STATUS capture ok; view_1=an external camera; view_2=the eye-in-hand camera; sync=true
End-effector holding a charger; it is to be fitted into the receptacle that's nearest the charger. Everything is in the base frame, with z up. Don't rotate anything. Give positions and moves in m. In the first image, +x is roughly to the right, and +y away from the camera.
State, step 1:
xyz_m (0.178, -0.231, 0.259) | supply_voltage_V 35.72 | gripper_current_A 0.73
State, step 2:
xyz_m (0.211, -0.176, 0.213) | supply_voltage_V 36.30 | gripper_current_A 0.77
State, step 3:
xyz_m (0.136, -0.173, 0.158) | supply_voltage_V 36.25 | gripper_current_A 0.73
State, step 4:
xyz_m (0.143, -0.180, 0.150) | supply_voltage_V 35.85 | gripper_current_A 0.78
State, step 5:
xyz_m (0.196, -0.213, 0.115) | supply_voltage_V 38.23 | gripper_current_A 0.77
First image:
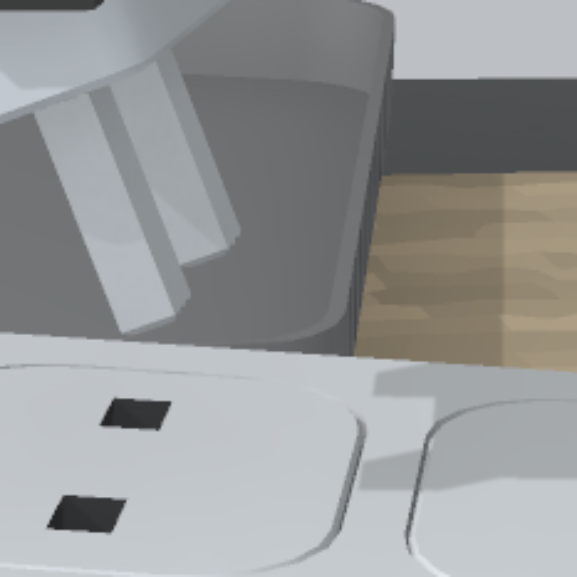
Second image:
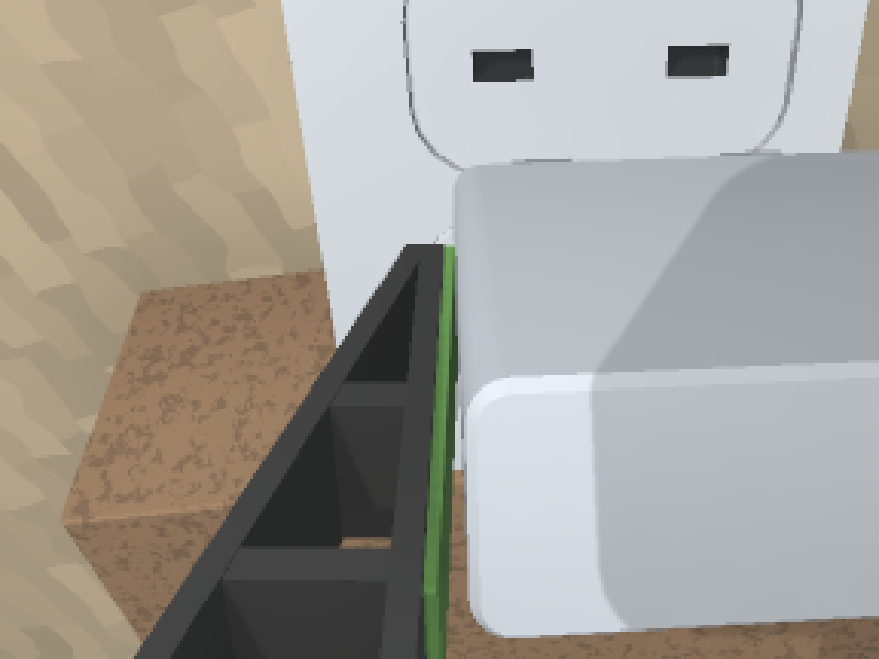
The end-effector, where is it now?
(0.196, -0.213, 0.115)
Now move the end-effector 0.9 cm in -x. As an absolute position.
(0.187, -0.213, 0.115)
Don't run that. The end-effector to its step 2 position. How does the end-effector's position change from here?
(0.015, 0.037, 0.098)
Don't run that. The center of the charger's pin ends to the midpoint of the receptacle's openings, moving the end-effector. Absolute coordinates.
(0.191, -0.216, 0.102)
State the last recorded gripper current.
0.77 A
